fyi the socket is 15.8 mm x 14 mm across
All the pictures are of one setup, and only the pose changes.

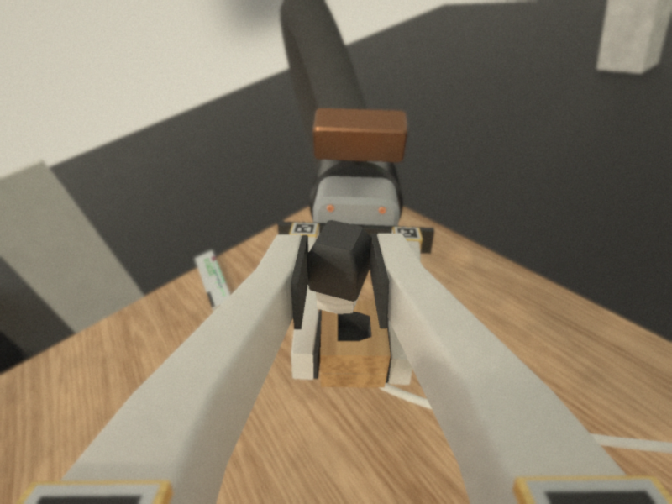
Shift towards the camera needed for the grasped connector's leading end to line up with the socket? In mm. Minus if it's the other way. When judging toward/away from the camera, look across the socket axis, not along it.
-0.7
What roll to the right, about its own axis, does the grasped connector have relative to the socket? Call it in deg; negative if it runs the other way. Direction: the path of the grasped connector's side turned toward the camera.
-20
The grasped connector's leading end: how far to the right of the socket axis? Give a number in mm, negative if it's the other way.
-6.2
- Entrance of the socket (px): (354, 325)
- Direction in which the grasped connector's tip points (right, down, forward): [0.01, 0.72, 0.69]

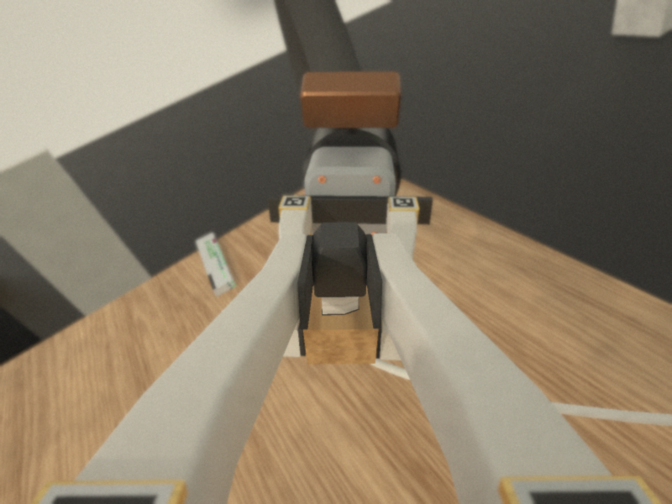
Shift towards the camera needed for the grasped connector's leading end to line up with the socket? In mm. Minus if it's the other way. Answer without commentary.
-0.1
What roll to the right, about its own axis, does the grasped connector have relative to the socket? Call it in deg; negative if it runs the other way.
0
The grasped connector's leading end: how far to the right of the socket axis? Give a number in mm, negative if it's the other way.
0.0
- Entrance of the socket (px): (340, 298)
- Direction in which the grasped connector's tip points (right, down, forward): [0.02, 0.72, 0.70]

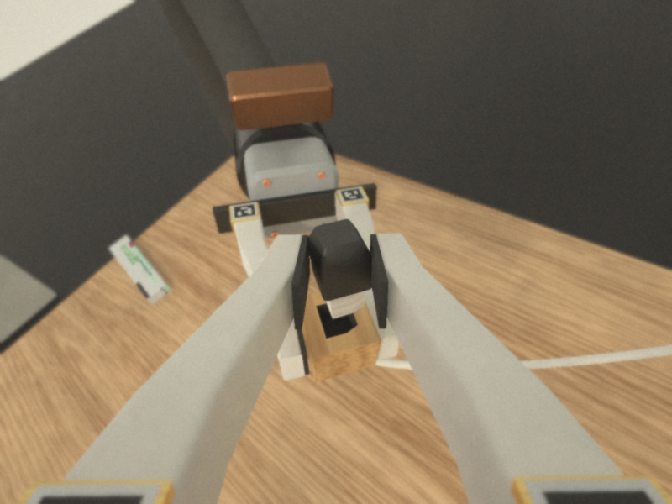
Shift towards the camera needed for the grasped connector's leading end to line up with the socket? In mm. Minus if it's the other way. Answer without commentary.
0.6
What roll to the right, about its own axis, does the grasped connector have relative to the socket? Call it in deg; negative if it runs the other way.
0
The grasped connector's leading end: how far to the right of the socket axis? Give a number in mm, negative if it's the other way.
2.2
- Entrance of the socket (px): (337, 317)
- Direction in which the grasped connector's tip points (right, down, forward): [0.08, 0.75, 0.66]

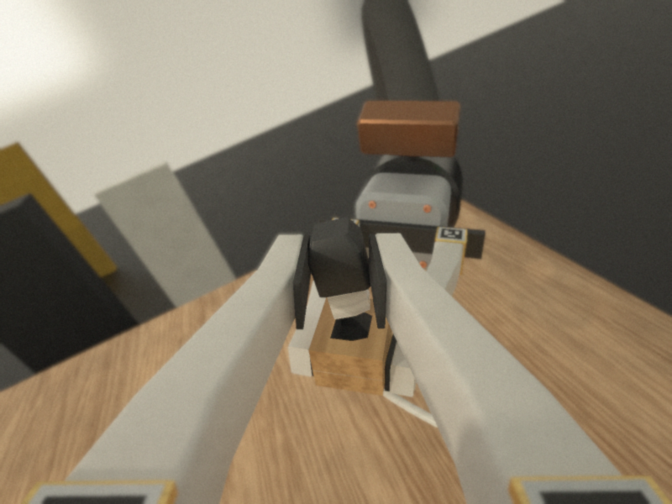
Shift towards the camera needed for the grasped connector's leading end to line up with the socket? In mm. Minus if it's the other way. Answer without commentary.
2.5
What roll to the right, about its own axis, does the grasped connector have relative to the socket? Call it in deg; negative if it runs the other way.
12
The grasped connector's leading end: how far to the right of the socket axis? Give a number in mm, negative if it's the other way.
0.8
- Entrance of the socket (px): (352, 324)
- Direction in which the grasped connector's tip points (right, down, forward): [0.25, 0.83, 0.51]

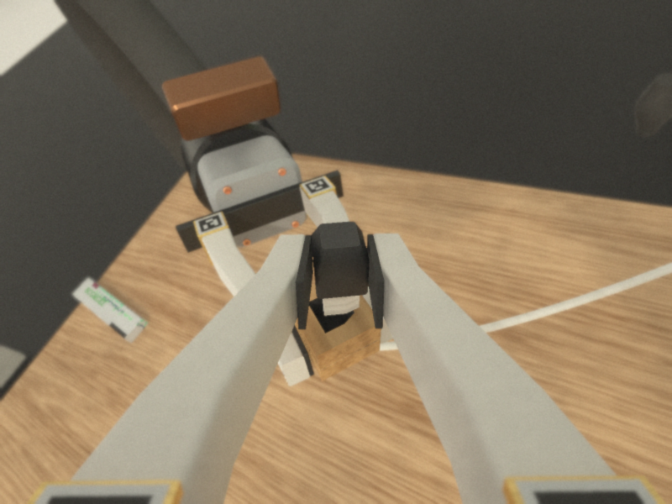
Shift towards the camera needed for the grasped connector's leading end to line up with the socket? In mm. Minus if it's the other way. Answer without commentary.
2.5
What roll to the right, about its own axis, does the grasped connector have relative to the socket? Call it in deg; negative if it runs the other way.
-22
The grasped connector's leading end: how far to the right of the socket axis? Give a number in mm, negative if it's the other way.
3.5
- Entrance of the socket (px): (332, 309)
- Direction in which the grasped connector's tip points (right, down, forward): [0.01, 0.72, 0.69]
